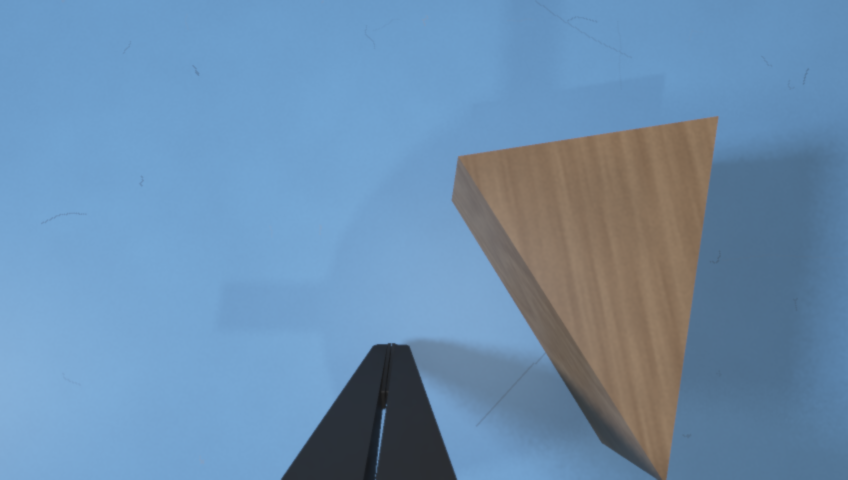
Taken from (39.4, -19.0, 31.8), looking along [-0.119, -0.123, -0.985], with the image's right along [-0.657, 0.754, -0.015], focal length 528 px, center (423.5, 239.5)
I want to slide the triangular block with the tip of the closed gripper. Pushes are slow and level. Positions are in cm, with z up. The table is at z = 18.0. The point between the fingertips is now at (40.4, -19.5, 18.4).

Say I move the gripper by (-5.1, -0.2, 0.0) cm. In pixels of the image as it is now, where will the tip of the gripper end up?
(515, 194)

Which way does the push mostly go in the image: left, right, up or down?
up

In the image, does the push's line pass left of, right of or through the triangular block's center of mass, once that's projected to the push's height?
Left of it

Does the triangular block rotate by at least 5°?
Yes.
